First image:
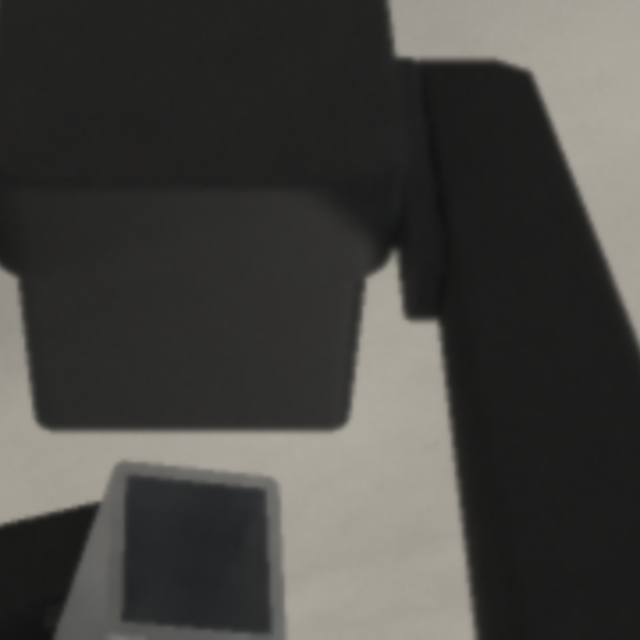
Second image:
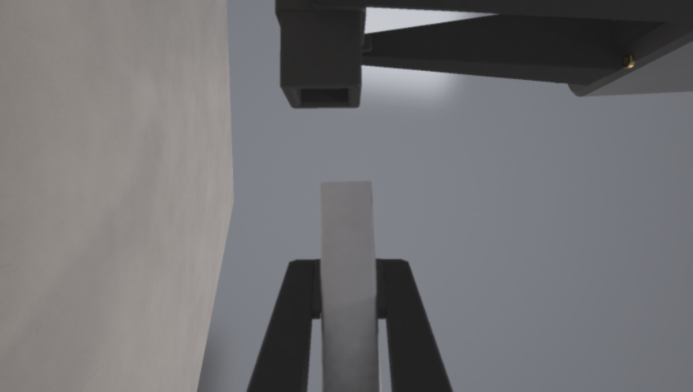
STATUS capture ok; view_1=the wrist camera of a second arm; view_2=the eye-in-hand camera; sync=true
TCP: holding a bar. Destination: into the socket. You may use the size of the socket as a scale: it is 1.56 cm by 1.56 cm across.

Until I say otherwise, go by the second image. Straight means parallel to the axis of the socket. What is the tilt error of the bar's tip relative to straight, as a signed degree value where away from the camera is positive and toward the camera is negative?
+12°
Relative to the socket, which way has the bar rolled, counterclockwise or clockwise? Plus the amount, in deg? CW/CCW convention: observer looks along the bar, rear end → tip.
0°
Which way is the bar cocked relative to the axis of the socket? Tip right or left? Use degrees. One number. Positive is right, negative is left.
-1
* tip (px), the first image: (196, 552)
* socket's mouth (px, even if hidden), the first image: (192, 293)
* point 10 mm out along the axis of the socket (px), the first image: (192, 363)
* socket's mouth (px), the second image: (323, 98)
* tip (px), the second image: (346, 188)
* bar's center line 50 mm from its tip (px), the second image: (350, 366)
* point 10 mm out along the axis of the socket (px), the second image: (323, 130)
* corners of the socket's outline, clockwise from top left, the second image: (294, 89), (348, 89), (348, 105), (301, 105)
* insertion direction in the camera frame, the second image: [-0.01, -1.00, 0.05]
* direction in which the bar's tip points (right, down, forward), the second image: [-0.02, -0.97, 0.25]
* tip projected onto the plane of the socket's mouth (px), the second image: (345, 98)
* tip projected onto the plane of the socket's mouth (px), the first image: (197, 376)
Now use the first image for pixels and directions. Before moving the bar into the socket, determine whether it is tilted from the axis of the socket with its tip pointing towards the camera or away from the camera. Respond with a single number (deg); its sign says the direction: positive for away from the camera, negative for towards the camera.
1
